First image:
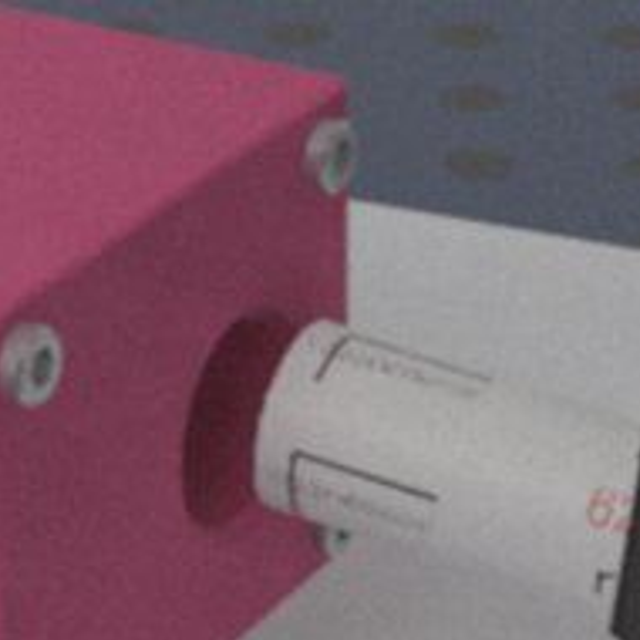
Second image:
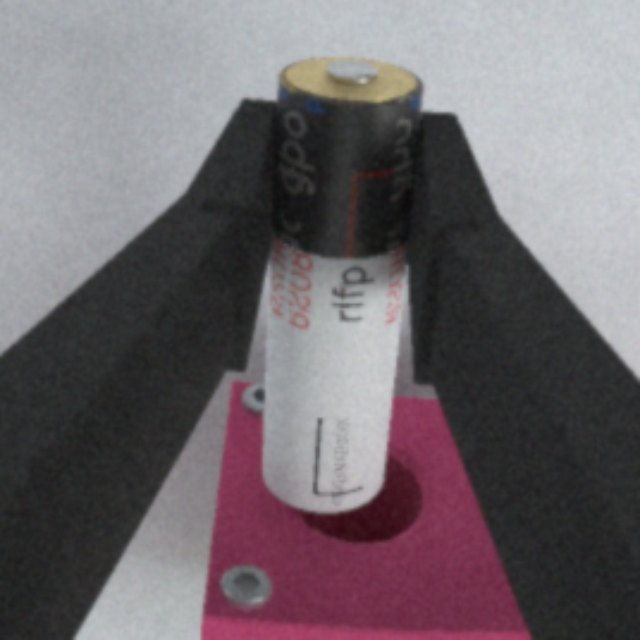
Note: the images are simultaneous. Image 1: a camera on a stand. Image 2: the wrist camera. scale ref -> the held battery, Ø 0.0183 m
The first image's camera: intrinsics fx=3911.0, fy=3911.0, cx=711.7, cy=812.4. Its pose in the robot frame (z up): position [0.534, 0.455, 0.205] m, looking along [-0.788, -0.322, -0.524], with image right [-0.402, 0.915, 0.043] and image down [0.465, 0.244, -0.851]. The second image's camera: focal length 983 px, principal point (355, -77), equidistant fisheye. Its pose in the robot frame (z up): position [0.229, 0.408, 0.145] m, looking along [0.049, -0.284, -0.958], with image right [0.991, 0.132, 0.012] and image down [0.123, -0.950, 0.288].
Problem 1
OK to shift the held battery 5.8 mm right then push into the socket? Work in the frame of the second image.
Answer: No. Tilt the held battery's rear end 4° right and 7° toward the camera, pivoting on its tip. Then make that move, and slide it straight in.
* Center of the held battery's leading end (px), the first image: (294, 412)
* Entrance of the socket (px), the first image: (243, 427)
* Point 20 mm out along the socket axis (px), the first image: (434, 473)
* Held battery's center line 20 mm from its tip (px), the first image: (488, 475)
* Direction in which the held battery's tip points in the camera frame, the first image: [-0.93, -0.32, 0.21]
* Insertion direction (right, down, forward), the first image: [-0.91, -0.24, 0.32]
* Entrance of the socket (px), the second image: (359, 488)
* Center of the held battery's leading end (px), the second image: (322, 474)
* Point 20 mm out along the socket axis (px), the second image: (378, 400)
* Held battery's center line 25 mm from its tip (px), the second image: (332, 344)
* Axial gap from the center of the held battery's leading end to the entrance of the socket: 2.2 mm
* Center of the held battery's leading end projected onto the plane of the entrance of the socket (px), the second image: (321, 483)
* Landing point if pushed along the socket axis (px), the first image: (274, 407)
